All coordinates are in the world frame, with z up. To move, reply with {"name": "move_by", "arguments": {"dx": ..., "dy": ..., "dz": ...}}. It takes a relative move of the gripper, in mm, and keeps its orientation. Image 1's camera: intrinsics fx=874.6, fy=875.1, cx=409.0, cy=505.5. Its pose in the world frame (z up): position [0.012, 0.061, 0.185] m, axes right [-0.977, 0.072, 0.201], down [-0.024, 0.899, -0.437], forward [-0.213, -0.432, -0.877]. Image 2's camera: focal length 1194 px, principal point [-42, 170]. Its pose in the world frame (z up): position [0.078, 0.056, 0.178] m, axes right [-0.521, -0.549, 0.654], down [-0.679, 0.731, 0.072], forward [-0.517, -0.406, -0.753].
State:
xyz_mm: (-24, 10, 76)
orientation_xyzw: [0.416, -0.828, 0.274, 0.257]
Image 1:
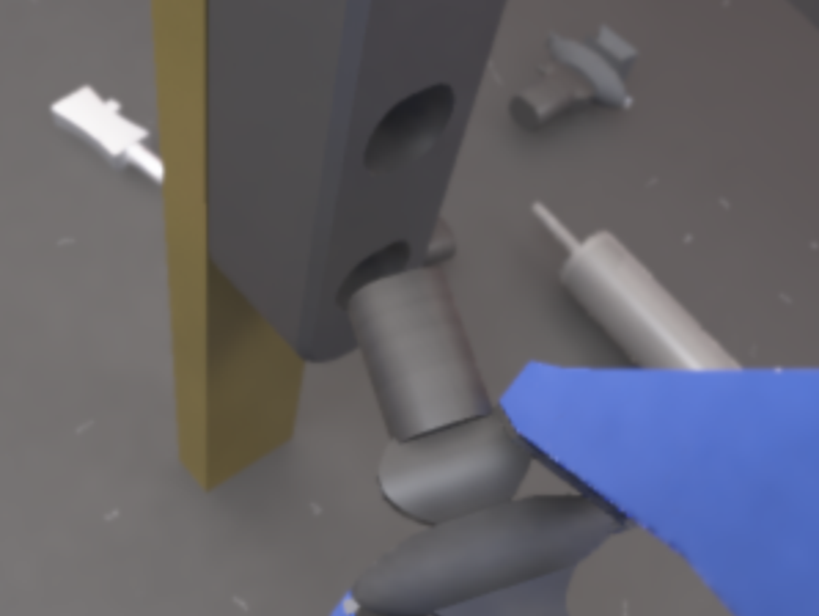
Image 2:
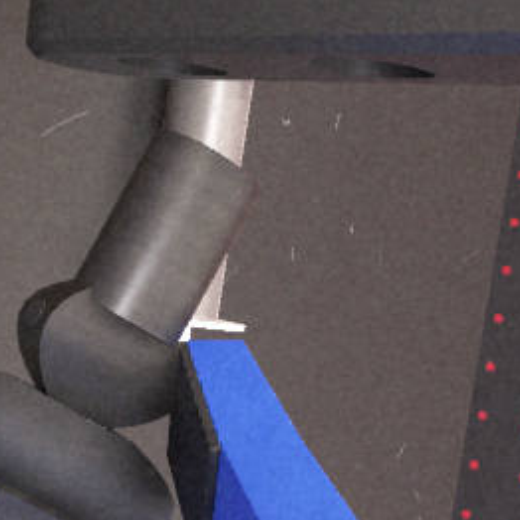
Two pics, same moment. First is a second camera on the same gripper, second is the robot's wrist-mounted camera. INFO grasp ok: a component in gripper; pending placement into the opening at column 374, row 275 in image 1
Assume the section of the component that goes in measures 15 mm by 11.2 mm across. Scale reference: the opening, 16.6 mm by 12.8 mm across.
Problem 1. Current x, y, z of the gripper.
(-24, 10, 76)
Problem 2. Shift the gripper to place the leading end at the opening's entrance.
{"name": "move_by", "arguments": {"dx": 0, "dy": -16, "dz": -16}}
